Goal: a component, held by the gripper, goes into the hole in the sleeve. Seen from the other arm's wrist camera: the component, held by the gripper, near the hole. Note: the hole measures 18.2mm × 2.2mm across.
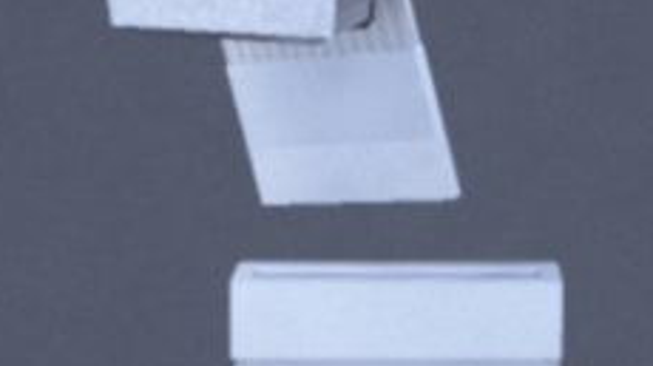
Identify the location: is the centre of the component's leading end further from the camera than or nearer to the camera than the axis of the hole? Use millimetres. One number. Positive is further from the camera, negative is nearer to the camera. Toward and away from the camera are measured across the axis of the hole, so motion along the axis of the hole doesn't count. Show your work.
Leading end at (358, 199), hole at (397, 272)
Gap along the axis ≈ 4.5 mm
Pushed straight in, it lands at (358, 267)
Its miss has a component of 5.2 px further from the camera
Scale that way ≈ 3.62 px/mm
Offset = 5.2 / 3.62 = 1.4 mm
So: +1.4
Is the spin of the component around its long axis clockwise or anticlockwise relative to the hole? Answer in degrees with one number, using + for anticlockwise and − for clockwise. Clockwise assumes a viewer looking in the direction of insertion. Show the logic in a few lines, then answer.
Across its leading end, its midline runs from (267, 202) to (456, 196)
Matched to the hole, that would run from (234, 230) to (481, 169)
So it's rolled about 38° clockwise
So: -38
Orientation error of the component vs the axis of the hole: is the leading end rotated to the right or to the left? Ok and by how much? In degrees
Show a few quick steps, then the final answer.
Leading end at (358, 199)
10 mm back along its center line: (320, 55)
If it were straight, that would be at (358, 48)
The difference has a component of 37.2 px to the left
At about 15.17 px/mm, that's 37.2 / 15.17 = 2.5 mm
Its back end leans asin(2.5 / 10) = 14° that way, so its leading end points to the right
So: 14° right
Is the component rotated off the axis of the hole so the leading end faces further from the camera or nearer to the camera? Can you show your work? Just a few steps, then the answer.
If it were straight, the component would be seen about 78° from end-on
It's seen about 75° from end-on
Its back end leans 78 - 75 = 3° nearer to the camera, so its leading end points further from the camera
So: further
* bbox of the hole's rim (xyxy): [256, 268, 536, 276]
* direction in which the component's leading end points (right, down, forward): [0.24, 0.97, 0.09]
